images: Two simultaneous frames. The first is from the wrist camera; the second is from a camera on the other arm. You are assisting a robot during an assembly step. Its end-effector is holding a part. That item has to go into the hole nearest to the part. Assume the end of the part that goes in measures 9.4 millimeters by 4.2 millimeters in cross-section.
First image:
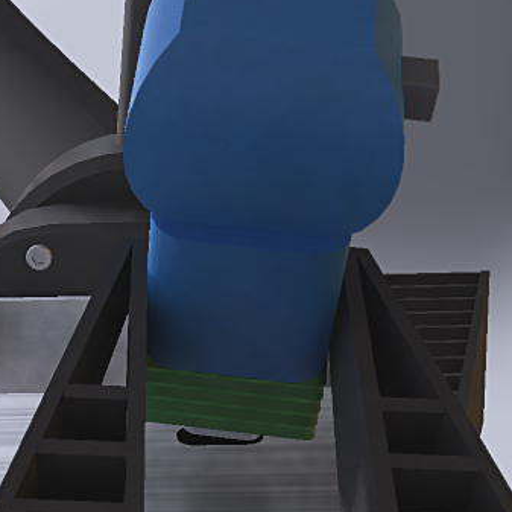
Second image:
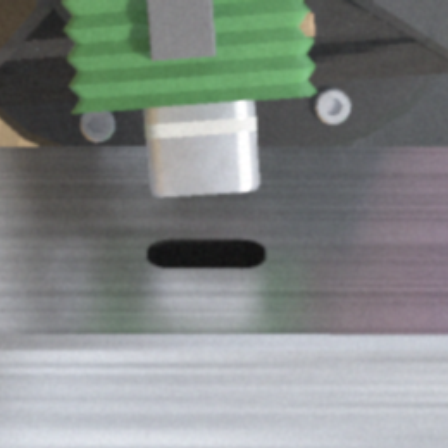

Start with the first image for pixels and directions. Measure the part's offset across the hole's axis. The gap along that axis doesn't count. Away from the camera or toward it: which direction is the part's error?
Toward the camera.
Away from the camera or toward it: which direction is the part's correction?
Away from the camera.
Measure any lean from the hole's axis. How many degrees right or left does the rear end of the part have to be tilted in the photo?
5.2° left.
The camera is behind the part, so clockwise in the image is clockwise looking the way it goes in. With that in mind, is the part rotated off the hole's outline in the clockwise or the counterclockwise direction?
It's rotated off in the clockwise direction.
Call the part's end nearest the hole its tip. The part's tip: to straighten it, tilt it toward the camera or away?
Toward, by 23.6°.
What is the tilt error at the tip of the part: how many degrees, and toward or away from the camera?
23.6° away from the camera
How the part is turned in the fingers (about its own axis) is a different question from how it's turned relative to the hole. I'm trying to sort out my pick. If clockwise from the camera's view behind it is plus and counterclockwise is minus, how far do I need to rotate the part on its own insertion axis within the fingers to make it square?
-5.5°
